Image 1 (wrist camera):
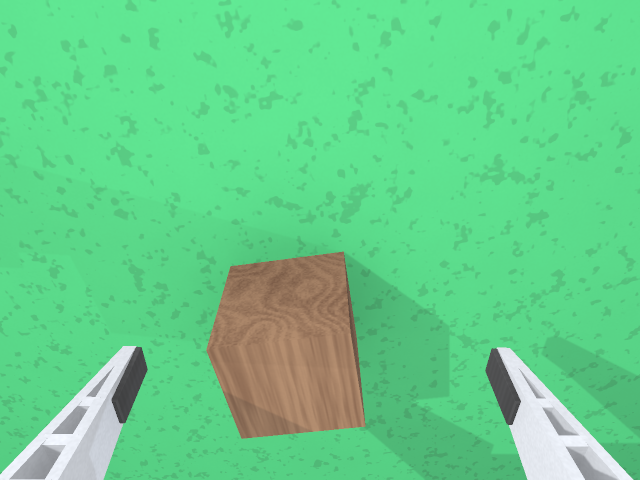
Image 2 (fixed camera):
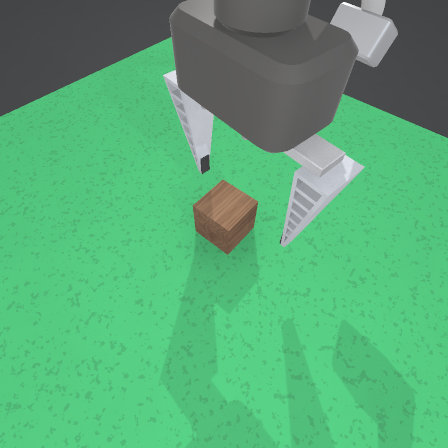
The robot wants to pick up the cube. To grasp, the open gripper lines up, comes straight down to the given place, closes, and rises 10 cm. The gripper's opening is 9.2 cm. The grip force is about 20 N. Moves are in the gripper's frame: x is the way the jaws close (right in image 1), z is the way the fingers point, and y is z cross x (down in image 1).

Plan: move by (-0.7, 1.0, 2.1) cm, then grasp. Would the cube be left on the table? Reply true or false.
false
